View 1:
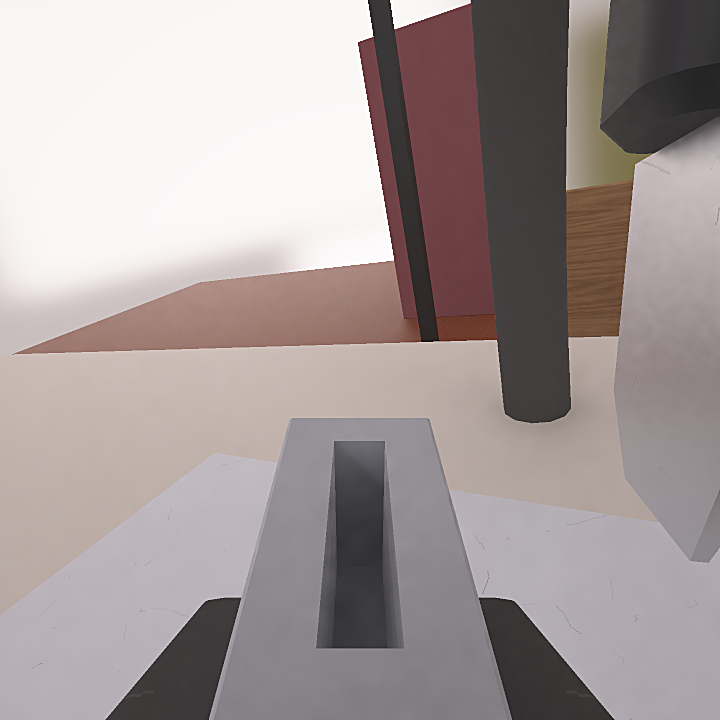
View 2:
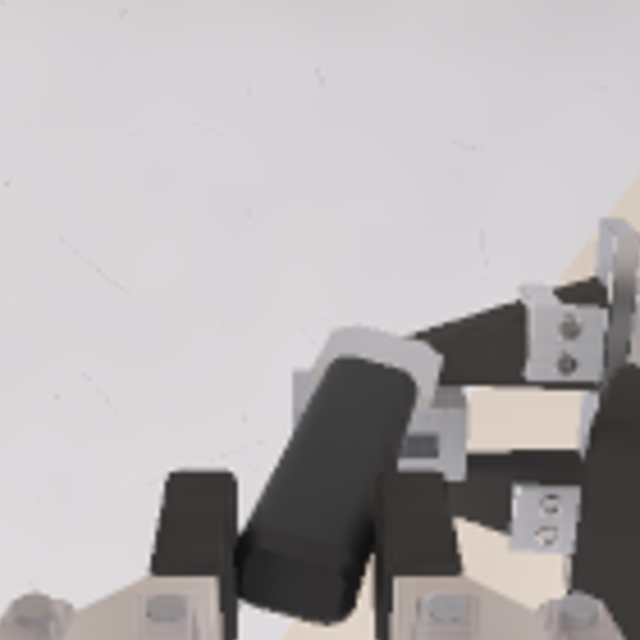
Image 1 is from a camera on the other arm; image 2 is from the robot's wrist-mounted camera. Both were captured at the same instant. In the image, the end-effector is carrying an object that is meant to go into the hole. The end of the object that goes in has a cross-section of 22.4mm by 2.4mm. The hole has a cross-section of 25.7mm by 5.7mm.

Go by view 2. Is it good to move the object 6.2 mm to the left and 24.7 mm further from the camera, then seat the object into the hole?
No. Swing the object's rear end 11.0° to the right and 2.1° further from the camera, pivoting on its tip. Twist it 11.1° anticlockwise, as seen from its rear end. Then make that move, and slide it straight in.

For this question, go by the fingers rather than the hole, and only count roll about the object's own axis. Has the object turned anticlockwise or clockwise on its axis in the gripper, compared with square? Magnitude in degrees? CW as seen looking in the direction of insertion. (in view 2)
11.1° clockwise

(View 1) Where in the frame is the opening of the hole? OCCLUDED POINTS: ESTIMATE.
[359, 516]

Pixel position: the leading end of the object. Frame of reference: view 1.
[659, 513]

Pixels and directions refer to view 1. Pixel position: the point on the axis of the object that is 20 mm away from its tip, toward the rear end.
[688, 274]

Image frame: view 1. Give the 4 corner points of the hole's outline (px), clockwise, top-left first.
[334, 441], [384, 441], [404, 648], [316, 648]

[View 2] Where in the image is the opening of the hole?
[380, 446]

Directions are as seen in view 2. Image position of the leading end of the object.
[391, 336]

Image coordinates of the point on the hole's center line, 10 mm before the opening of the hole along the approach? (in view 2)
[383, 466]

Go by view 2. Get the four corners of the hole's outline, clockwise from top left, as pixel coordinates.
[320, 433], [441, 434], [439, 458], [320, 458]

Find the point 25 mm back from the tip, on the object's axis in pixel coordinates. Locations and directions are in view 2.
[374, 379]

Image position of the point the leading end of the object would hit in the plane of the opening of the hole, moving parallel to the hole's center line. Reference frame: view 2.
[391, 333]

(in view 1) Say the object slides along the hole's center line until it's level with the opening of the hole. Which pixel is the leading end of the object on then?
[655, 527]
